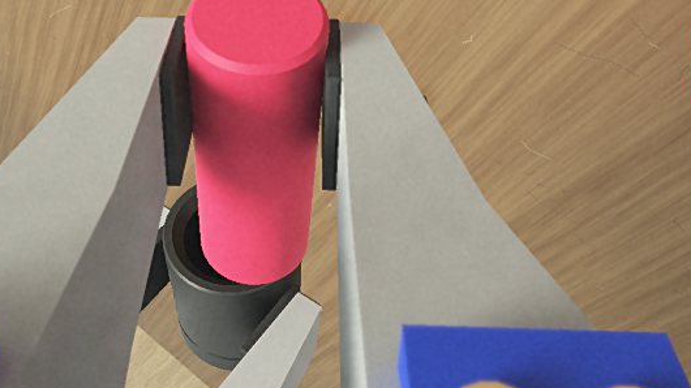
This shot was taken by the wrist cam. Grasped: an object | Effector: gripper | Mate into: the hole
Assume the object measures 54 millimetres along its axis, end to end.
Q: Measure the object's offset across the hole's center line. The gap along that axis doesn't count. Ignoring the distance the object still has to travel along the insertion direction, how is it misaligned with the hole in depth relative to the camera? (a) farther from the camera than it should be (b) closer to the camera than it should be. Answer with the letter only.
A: b
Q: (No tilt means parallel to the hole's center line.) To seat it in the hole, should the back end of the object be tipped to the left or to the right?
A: left
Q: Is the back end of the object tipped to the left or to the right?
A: right
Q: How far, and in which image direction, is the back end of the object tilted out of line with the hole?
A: 2° to the right
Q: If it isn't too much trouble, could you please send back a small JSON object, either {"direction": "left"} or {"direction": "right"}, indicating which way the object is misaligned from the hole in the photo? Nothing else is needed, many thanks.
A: {"direction": "right"}
